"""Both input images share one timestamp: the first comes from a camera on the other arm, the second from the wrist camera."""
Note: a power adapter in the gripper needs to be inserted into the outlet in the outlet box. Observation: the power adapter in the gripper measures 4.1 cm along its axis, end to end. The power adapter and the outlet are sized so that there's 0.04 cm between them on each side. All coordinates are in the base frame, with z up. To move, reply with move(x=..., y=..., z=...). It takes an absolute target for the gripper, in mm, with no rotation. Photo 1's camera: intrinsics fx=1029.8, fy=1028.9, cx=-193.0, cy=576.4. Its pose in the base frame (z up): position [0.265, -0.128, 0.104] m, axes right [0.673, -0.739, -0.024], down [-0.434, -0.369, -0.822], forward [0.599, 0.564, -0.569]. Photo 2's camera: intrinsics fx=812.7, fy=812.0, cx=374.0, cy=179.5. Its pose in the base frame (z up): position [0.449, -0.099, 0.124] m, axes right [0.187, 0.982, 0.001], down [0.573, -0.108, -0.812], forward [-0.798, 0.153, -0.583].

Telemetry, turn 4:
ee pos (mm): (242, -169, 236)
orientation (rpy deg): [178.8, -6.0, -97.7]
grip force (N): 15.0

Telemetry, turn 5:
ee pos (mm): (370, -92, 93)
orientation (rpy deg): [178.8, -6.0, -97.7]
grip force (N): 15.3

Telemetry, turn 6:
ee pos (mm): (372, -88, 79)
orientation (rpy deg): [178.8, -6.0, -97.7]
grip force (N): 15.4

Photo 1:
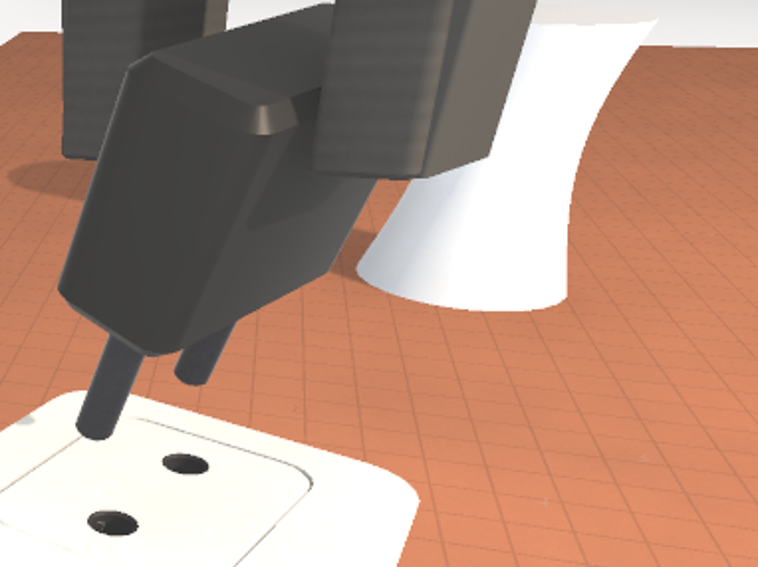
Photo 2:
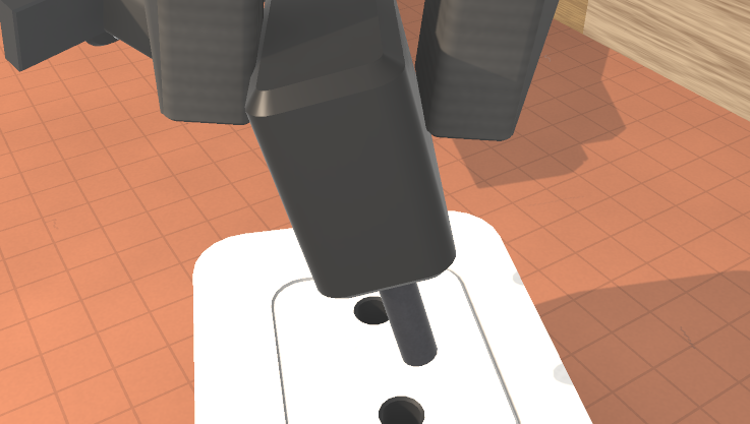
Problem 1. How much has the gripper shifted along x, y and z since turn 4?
(130, 81, -157)
